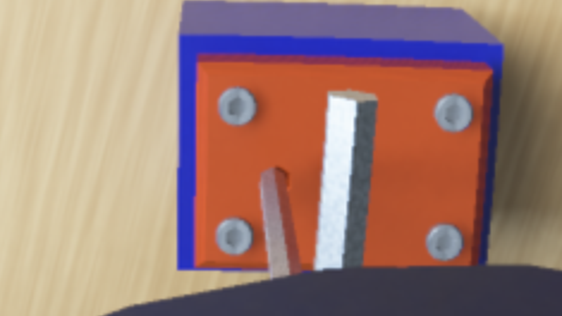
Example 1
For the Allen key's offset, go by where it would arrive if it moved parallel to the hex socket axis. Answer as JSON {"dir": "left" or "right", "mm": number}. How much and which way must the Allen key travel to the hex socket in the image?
{"dir": "right", "mm": 0.7}

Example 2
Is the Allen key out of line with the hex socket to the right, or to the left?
left

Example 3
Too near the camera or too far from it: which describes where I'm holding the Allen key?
Too near the camera.
